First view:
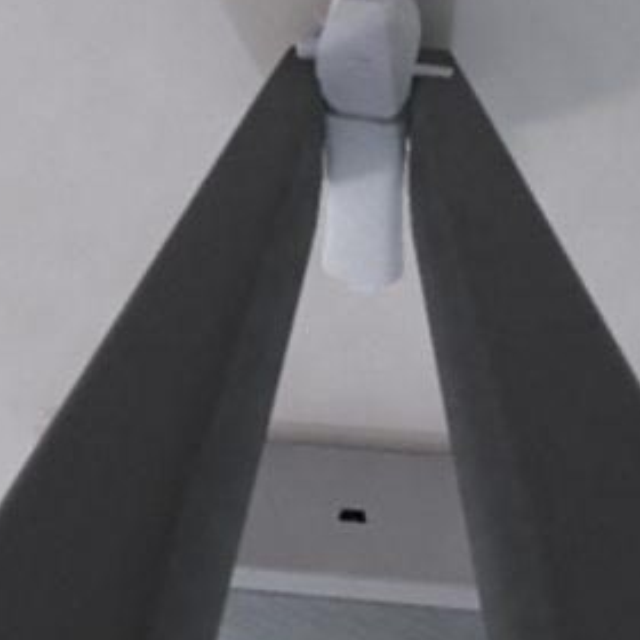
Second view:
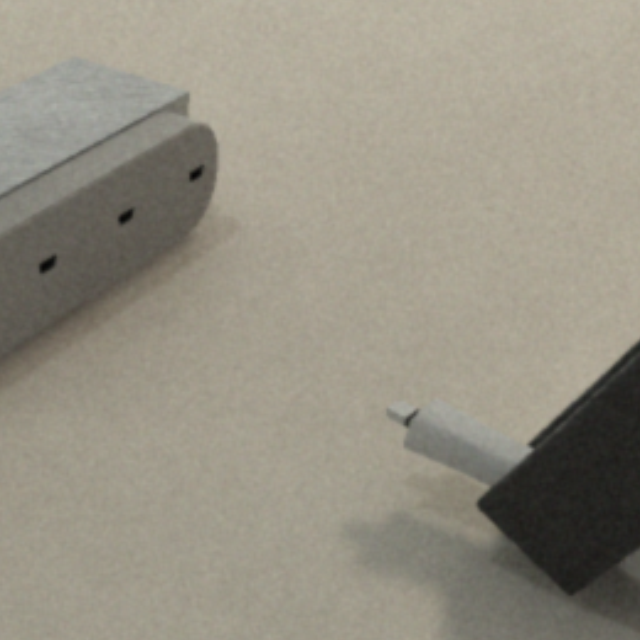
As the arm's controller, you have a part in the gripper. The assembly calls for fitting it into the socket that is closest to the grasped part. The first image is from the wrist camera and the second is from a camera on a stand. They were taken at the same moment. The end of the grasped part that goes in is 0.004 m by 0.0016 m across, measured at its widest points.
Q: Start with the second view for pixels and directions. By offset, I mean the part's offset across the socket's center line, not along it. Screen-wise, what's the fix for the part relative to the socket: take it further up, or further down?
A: Take it further up on the screen.

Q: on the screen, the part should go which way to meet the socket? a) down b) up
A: b

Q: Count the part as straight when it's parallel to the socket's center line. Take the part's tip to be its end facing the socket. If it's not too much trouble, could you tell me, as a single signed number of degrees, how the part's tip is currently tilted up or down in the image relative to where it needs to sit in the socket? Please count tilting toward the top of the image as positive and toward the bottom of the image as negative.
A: +4°

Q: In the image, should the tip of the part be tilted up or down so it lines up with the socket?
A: down

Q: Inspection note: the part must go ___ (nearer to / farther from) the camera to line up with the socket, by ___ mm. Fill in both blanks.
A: Nearer to, 1 mm

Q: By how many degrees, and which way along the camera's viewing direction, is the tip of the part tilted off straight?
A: 4° toward the camera
